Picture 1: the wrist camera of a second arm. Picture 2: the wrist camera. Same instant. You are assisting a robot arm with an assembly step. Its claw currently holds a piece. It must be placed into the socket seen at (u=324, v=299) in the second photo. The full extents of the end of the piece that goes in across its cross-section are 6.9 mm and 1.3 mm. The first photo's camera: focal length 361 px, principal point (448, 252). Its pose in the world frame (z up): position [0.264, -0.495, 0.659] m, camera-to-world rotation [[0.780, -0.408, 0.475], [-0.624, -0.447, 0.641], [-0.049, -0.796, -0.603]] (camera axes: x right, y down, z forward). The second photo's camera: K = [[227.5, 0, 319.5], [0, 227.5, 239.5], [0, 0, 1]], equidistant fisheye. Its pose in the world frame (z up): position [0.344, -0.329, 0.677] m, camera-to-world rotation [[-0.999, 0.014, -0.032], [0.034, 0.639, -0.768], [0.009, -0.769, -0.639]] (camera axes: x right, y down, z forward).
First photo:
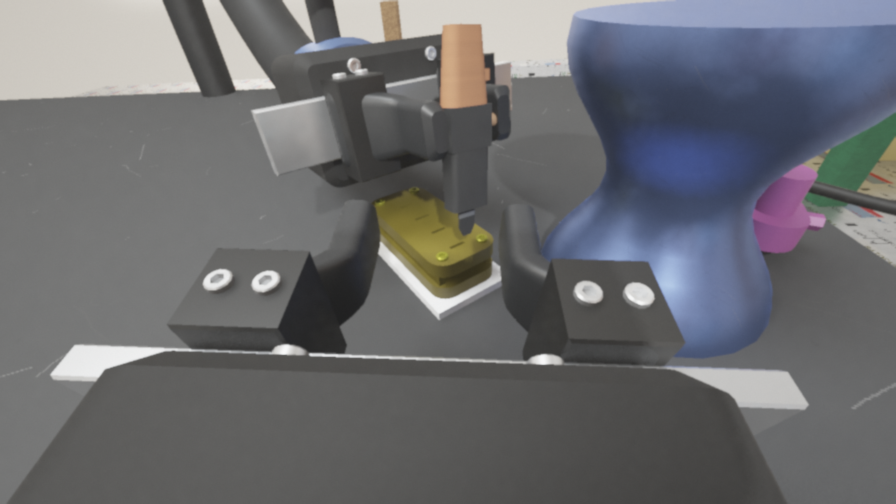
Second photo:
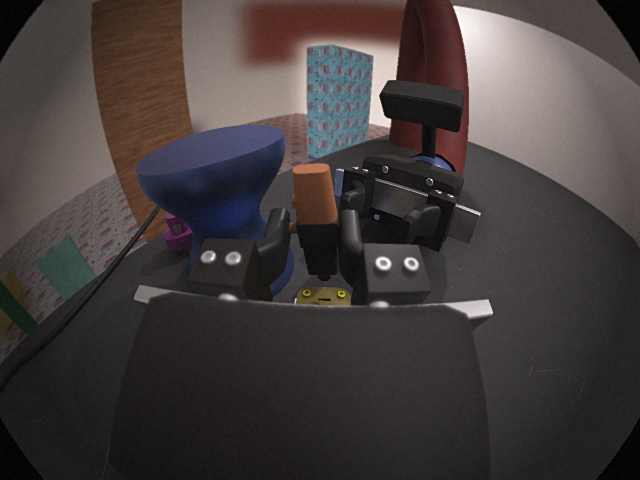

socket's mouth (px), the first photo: (457, 245)
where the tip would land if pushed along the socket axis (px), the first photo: (467, 252)
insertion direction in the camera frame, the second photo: [-0.01, 0.77, 0.64]
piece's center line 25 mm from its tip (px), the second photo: (321, 251)
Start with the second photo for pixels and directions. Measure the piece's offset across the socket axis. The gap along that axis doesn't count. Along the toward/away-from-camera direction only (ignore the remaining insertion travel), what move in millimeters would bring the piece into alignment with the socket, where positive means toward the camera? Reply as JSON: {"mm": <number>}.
{"mm": 6.5}
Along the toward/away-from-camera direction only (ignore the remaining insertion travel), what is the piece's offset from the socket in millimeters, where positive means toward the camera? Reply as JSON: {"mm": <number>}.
{"mm": -6.5}
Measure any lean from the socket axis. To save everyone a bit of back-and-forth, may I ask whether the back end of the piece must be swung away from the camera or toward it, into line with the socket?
Away
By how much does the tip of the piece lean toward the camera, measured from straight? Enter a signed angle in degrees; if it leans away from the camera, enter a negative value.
-7°
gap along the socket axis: 8.7 mm
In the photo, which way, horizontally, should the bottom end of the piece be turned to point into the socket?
Left
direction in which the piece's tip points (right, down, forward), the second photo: [0.08, 0.69, 0.72]
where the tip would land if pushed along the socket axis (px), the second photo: (324, 290)
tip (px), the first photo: (466, 234)
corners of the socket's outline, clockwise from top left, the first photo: (448, 247), (463, 240), (465, 242), (451, 249)
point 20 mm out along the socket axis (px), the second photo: (325, 276)
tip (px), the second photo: (324, 280)
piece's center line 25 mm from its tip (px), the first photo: (465, 169)
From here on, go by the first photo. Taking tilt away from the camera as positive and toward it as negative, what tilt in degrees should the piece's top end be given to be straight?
-9°
